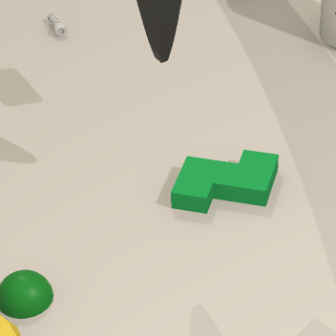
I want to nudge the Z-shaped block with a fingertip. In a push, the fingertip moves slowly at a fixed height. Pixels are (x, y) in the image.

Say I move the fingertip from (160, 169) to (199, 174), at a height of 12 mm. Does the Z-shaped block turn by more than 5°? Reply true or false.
false
